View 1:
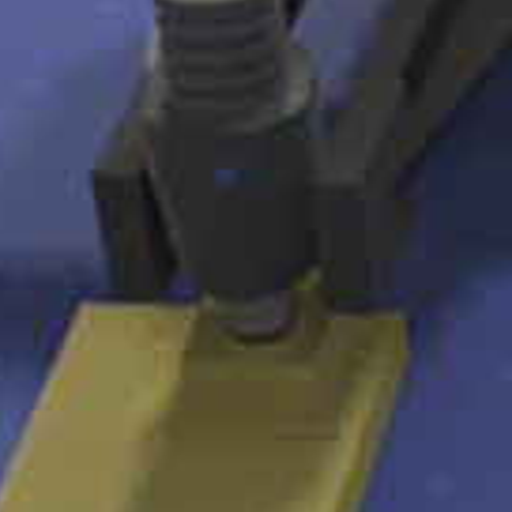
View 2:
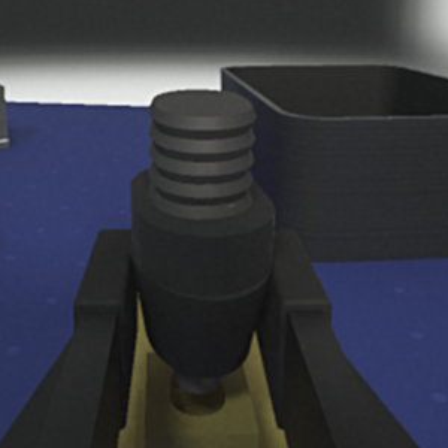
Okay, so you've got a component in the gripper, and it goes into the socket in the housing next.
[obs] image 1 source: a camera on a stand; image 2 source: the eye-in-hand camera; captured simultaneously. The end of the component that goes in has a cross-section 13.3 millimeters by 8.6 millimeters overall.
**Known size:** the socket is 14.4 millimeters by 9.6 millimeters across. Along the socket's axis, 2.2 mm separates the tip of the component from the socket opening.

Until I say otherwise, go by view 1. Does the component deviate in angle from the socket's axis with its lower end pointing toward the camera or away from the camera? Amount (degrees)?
5° toward
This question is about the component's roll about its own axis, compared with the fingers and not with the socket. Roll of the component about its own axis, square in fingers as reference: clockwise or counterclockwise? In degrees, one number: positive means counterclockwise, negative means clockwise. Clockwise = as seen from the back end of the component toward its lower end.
12
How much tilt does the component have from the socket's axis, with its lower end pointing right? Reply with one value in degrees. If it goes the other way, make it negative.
-1
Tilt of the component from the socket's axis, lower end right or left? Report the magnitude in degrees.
1° left
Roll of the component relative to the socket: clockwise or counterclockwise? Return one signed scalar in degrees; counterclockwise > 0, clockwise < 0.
10
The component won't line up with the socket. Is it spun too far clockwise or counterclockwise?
It's spun 10° too far counterclockwise.
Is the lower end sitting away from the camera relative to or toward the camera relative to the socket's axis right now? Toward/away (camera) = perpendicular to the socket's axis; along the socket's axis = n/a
toward
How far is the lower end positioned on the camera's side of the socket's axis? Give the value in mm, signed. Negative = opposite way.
2
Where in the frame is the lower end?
(259, 311)
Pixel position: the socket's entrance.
(265, 313)
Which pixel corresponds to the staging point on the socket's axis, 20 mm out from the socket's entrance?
(245, 190)
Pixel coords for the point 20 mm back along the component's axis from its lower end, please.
(241, 180)
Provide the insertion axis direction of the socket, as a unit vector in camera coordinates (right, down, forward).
[0.03, 0.80, 0.59]
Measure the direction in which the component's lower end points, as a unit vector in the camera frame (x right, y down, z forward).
[0.03, 0.85, 0.52]
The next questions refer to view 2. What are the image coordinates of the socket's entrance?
(197, 388)
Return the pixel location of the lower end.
(195, 369)
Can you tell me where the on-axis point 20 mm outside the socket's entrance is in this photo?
(198, 285)
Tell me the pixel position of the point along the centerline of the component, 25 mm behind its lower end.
(198, 246)
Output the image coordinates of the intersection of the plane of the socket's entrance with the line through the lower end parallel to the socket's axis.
(195, 379)
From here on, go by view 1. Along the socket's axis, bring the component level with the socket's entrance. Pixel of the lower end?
(261, 324)
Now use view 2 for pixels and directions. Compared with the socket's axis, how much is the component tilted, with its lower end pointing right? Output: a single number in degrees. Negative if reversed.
-1
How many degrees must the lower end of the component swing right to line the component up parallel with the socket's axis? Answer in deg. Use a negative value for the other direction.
1
